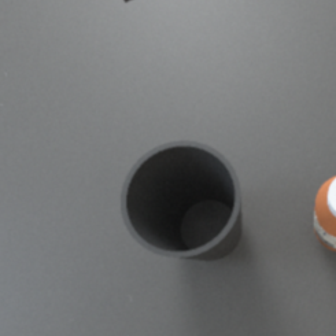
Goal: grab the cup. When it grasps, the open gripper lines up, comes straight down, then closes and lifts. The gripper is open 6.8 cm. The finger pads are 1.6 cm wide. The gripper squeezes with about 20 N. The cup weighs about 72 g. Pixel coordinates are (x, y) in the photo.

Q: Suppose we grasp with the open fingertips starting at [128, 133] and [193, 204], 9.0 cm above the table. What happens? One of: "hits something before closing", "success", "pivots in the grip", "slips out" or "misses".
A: success
